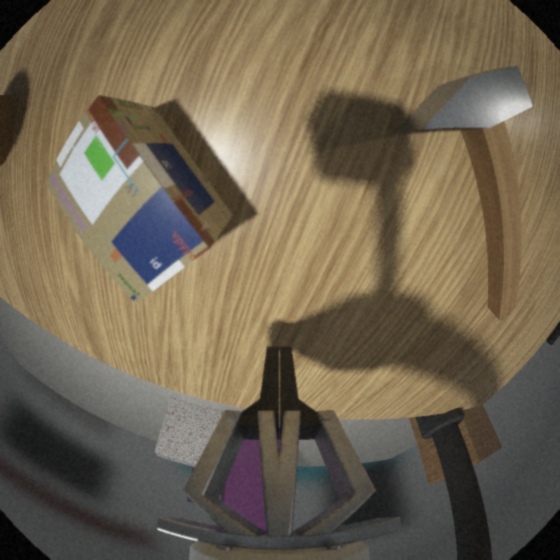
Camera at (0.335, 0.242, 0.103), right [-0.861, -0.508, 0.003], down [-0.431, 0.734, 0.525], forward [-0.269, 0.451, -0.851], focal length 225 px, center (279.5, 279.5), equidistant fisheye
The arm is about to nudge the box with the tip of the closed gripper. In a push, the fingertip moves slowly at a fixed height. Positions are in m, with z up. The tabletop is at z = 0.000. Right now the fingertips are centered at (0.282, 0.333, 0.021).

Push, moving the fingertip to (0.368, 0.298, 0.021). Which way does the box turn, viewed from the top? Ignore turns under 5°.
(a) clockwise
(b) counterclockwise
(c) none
a

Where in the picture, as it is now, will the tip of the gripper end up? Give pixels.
(151, 241)

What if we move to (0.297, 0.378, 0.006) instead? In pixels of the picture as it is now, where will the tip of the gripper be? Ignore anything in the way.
(230, 367)

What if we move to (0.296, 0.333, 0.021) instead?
(258, 351)

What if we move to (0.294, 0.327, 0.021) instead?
(265, 346)

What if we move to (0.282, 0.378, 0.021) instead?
(247, 390)
